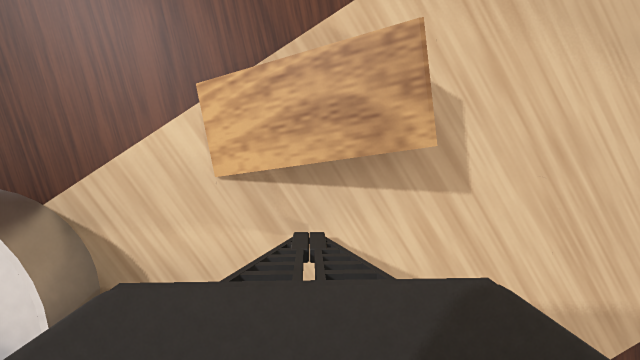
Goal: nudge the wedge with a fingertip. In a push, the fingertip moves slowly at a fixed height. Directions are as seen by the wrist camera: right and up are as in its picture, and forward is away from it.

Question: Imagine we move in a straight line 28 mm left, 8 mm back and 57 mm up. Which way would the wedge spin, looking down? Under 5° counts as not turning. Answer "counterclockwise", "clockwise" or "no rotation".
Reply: clockwise

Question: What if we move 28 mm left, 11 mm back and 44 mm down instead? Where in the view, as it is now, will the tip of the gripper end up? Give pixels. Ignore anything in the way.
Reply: (255, 323)
